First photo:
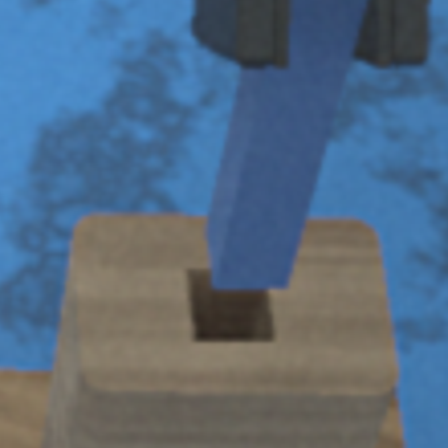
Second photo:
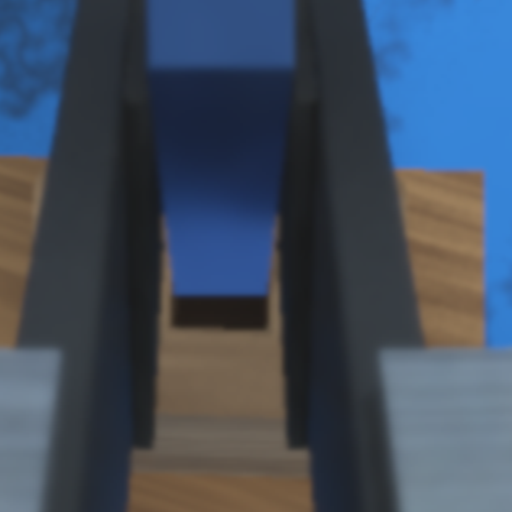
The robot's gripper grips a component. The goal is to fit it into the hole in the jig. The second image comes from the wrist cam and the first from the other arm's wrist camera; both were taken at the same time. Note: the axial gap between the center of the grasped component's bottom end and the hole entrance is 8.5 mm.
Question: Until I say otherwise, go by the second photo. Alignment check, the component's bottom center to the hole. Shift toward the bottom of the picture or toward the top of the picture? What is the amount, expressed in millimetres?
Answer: 0.6 mm down
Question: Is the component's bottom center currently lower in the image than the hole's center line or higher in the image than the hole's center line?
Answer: Higher
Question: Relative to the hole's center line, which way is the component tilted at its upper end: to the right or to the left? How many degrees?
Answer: 0°
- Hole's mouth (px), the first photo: (231, 306)
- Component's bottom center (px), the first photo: (245, 259)
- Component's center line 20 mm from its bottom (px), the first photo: (279, 124)
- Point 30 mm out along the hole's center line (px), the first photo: (281, 107)
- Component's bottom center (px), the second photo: (220, 250)
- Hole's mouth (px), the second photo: (220, 280)
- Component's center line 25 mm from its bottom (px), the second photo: (220, 163)
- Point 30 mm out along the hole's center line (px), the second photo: (220, 186)
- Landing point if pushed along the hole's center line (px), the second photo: (220, 273)
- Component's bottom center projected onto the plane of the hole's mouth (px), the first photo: (232, 311)
